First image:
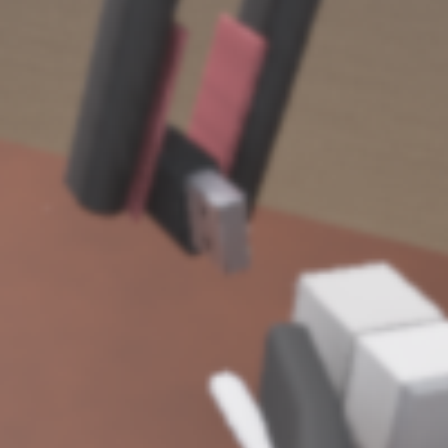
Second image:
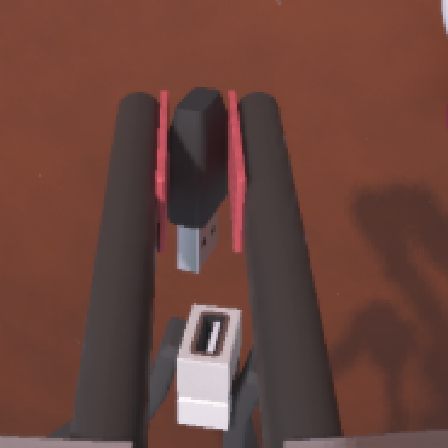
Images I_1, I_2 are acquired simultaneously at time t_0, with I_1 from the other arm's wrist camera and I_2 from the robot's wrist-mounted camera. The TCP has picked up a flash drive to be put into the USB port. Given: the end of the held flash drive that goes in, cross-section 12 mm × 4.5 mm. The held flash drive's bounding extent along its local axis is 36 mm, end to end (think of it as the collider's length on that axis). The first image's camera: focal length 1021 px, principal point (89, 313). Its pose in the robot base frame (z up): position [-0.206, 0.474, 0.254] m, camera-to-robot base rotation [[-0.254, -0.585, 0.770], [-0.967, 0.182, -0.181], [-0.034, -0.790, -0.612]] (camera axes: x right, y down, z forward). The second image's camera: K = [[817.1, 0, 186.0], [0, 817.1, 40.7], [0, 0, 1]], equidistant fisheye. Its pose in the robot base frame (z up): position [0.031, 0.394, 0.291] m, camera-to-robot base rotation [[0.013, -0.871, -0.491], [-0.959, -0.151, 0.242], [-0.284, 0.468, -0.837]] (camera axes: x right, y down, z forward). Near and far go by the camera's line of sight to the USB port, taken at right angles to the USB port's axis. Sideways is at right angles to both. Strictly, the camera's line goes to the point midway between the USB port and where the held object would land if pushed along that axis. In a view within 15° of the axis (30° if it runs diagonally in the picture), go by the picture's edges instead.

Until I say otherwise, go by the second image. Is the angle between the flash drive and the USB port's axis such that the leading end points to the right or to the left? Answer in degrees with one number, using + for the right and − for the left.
-0.7
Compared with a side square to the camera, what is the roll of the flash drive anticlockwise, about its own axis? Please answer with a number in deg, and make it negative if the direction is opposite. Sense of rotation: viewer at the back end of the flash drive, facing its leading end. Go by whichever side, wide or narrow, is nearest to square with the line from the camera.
-21.0
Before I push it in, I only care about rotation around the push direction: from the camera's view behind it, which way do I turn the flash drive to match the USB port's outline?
Counterclockwise
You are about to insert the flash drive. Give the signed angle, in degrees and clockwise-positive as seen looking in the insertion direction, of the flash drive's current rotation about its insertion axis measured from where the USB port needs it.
+10.2°
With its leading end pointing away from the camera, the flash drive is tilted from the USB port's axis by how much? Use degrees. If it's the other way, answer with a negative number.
-4.3
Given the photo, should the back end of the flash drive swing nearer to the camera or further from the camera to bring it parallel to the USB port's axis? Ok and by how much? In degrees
nearer, 4.3°
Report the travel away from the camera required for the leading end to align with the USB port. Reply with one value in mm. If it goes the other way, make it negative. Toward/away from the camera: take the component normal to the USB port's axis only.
1.6
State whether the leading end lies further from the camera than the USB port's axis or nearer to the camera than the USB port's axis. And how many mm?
nearer, 1.6 mm
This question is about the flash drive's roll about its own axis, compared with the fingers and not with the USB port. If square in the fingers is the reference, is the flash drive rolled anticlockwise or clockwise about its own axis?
clockwise
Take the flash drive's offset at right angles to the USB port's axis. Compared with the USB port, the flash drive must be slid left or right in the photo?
Right
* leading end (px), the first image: (235, 237)
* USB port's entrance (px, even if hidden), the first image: (329, 335)
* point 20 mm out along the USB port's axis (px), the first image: (261, 262)
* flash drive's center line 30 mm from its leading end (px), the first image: (160, 170)
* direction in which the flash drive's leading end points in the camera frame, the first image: [0.31, 0.44, -0.84]
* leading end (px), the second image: (198, 256)
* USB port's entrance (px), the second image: (210, 333)
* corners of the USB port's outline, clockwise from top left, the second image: (204, 314), (225, 316), (216, 353), (194, 350)
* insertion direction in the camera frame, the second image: [0.02, 0.91, 0.41]
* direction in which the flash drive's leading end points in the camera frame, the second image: [0.00, 0.94, 0.34]
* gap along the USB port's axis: 24.5 mm
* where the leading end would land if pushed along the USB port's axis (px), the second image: (198, 338)
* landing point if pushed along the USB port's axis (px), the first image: (316, 324)
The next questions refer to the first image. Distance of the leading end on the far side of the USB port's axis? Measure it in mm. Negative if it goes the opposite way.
-3.0
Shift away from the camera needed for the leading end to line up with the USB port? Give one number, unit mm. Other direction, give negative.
3.0
